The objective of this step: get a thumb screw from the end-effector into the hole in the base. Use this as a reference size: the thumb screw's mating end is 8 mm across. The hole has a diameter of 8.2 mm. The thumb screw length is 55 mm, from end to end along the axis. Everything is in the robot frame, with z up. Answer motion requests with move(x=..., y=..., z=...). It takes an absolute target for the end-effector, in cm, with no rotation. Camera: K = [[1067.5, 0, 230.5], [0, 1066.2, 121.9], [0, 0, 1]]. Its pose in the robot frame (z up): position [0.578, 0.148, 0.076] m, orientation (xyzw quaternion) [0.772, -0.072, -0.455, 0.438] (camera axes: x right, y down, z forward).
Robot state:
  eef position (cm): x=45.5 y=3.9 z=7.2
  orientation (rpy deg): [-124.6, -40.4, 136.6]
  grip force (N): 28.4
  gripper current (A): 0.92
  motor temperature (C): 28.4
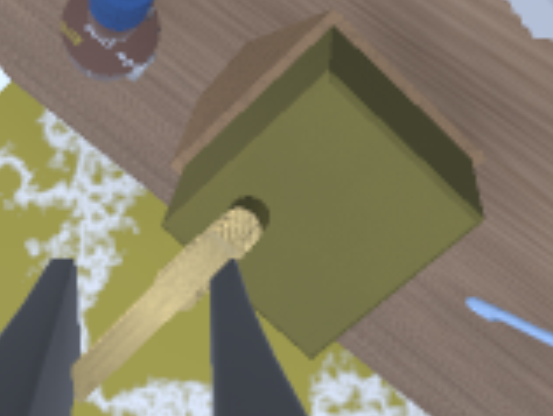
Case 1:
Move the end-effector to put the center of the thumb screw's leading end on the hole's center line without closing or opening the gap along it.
move(x=45.5, y=3.8, z=7.3)
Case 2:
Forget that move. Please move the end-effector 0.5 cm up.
move(x=45.5, y=3.9, z=7.7)
